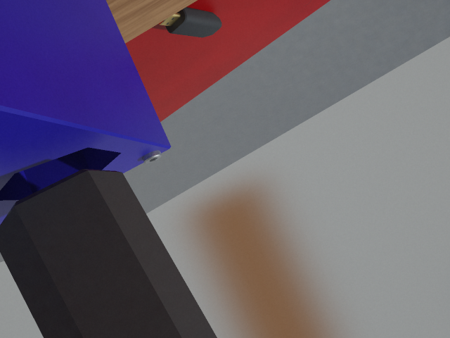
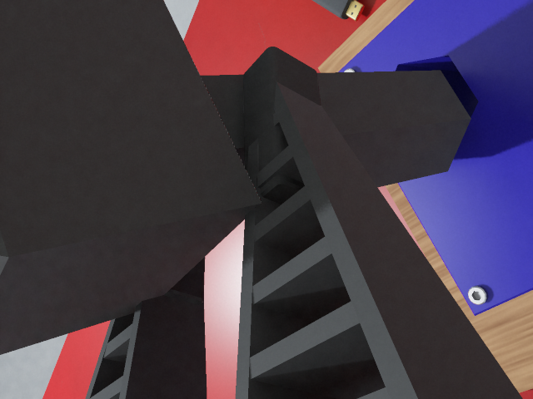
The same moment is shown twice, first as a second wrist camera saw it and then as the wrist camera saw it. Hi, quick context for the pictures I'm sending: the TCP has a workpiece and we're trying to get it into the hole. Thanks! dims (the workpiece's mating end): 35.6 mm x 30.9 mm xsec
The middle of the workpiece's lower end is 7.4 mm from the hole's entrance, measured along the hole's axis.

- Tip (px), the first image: x=58, y=199
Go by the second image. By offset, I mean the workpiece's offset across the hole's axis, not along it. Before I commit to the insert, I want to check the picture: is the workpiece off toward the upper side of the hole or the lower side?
It's off toward the lower side in the picture.
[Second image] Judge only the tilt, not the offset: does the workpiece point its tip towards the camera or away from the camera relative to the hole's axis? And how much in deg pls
6 degrees towards
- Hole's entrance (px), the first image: x=59, y=175
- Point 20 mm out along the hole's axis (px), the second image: x=393, y=107
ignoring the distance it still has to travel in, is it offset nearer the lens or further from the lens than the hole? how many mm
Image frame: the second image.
nearer the lens, 2.8 mm
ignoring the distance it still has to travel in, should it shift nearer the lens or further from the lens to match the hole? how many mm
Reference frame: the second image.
further from the lens, 2.8 mm
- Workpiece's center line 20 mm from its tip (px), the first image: x=94, y=267
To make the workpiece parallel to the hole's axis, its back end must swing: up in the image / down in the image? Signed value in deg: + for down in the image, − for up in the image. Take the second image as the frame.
-3
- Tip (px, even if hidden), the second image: x=421, y=123
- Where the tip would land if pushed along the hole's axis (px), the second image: x=432, y=123
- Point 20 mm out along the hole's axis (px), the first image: x=86, y=243
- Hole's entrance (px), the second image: x=424, y=107
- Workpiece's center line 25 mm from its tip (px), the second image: x=372, y=129
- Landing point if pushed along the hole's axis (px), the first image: x=48, y=174
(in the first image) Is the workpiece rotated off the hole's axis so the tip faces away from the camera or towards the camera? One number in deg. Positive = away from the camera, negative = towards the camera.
3
